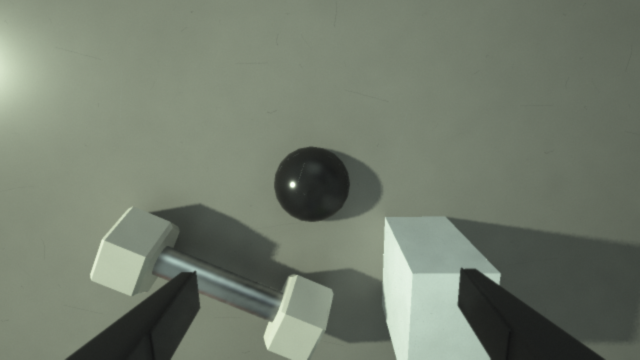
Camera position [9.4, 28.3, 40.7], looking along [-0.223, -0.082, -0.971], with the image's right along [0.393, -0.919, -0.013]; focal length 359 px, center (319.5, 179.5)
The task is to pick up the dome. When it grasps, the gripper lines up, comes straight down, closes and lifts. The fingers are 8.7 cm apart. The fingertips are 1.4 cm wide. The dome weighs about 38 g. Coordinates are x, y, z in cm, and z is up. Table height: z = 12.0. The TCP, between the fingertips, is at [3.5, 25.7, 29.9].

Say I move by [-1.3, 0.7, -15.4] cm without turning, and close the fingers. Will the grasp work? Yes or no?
No

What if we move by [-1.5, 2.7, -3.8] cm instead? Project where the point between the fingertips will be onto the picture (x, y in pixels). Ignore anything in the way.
[256, 247]

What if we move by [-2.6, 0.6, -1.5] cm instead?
[287, 317]

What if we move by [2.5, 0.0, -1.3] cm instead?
[355, 211]

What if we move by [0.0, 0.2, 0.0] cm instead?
[322, 286]
